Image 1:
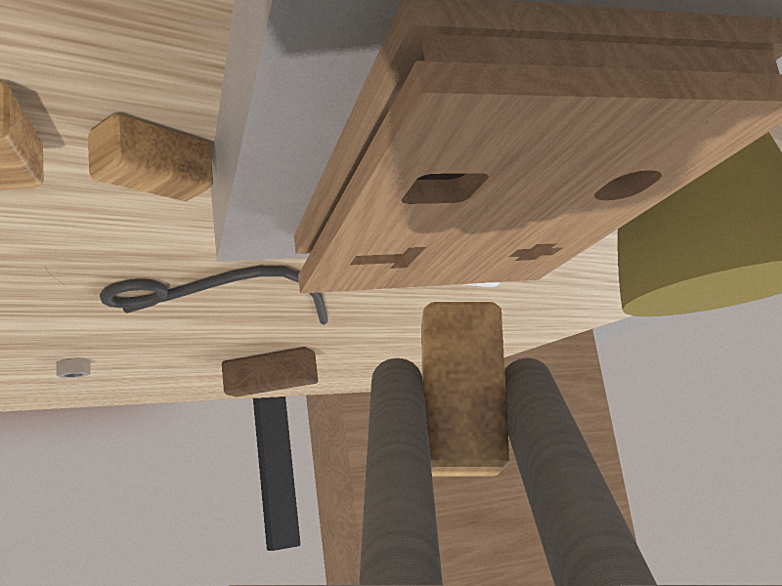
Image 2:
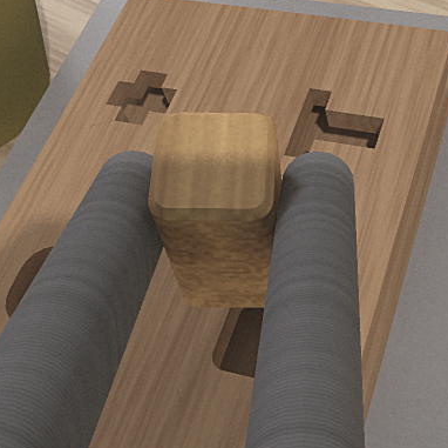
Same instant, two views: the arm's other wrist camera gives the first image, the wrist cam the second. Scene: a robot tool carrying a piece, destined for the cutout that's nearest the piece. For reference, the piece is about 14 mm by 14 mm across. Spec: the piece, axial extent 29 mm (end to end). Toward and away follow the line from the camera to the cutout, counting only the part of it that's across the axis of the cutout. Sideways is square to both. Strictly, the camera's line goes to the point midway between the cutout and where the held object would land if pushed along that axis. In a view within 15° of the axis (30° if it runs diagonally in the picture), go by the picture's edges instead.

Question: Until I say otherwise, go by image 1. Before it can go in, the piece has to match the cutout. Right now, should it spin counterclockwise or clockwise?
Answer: clockwise
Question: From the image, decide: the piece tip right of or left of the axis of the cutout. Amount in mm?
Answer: left, 0.8 mm
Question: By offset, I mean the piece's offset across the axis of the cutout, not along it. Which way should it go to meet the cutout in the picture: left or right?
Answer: Right
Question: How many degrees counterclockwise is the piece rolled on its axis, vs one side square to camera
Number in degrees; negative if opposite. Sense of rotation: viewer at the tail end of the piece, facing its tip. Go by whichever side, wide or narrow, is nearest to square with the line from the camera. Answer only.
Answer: -5
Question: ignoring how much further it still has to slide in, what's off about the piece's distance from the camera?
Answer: it's too close
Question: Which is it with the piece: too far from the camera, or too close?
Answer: Too close to the camera, 0.7 mm.
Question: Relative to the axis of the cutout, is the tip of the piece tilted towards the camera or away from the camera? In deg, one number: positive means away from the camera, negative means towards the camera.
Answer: +7
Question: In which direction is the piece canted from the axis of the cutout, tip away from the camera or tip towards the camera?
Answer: away
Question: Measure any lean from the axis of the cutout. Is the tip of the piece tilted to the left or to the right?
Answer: The tip is tilted to the right.
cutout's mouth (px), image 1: (444, 189)
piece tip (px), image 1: (460, 312)
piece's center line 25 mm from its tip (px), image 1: (464, 449)
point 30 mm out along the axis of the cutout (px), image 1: (469, 340)
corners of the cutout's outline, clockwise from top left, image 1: (420, 173), (493, 173), (465, 202), (397, 204)
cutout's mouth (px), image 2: (264, 334)
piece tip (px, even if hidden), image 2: (235, 262)
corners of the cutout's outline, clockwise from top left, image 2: (237, 286), (319, 303), (292, 387), (207, 366)
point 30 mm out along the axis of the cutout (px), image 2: (221, 239)
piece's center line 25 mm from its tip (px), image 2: (216, 176)
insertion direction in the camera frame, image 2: [0.13, 0.61, 0.78]
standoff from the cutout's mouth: 24.7 mm
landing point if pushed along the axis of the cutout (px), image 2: (269, 337)
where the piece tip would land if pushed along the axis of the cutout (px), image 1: (439, 188)
